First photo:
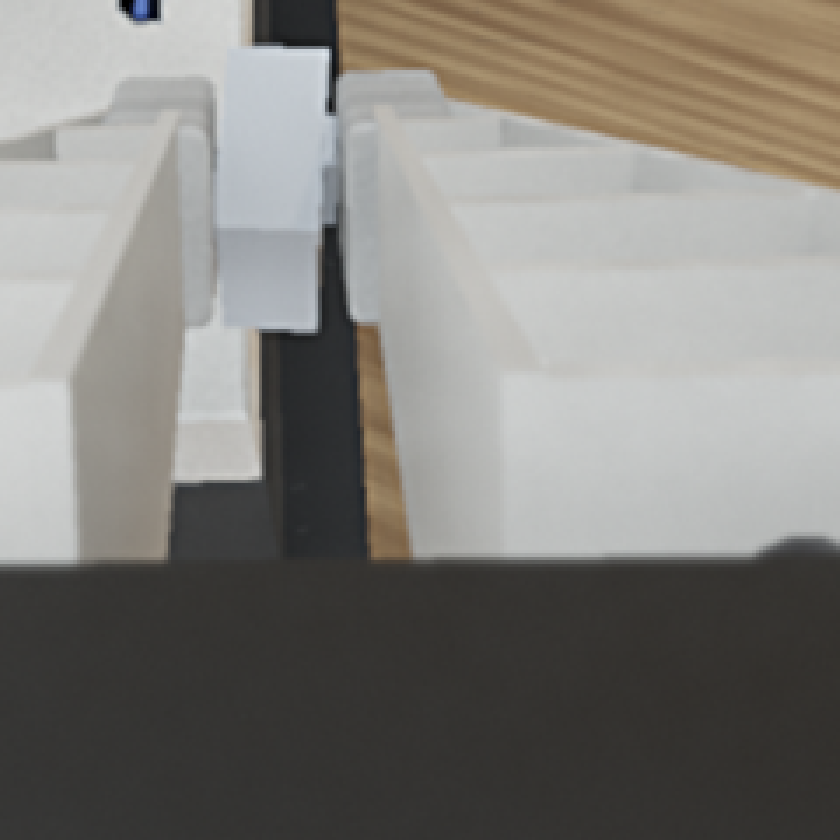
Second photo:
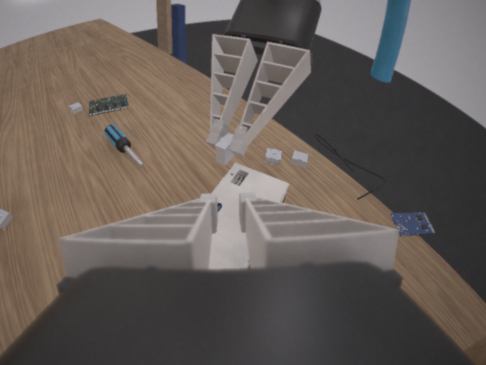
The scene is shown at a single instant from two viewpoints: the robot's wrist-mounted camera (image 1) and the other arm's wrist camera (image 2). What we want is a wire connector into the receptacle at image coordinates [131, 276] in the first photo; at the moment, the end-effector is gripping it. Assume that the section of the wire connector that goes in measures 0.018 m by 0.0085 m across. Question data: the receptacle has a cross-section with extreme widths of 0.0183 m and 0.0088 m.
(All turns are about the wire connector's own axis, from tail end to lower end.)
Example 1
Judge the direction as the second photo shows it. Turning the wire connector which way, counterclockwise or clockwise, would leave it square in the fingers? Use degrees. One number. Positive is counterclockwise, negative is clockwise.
5
